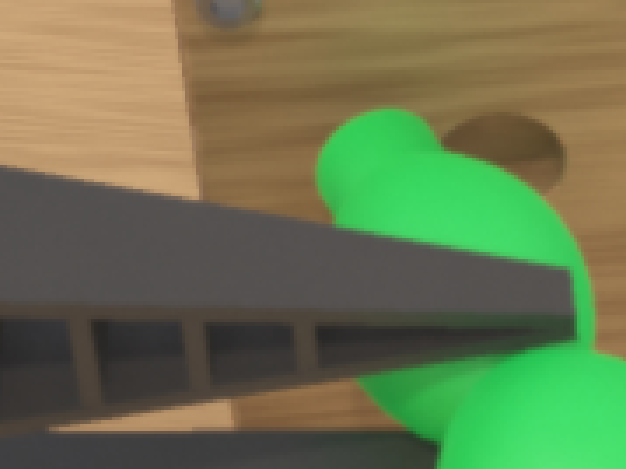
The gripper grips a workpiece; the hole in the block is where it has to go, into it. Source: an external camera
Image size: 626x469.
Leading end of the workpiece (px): [373, 156]
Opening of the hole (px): [499, 164]
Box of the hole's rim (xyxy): [432, 114, 564, 212]
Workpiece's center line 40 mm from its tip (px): [522, 404]
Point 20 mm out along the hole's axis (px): [509, 293]
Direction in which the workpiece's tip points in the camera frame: [-0.45, -0.56, 0.70]
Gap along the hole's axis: 3 mm
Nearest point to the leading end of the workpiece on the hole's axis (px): [500, 184]
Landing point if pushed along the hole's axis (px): [372, 136]
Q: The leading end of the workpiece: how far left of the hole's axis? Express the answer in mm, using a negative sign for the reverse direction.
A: 13
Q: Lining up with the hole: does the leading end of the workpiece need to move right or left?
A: Right
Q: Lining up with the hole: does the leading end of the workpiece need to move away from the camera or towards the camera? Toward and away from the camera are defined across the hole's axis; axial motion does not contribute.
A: Away
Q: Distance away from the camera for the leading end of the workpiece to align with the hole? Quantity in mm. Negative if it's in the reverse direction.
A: 5
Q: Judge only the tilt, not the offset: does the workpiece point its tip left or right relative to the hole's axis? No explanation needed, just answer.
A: Left
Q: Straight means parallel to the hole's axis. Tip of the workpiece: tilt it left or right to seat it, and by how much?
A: Right by 20°
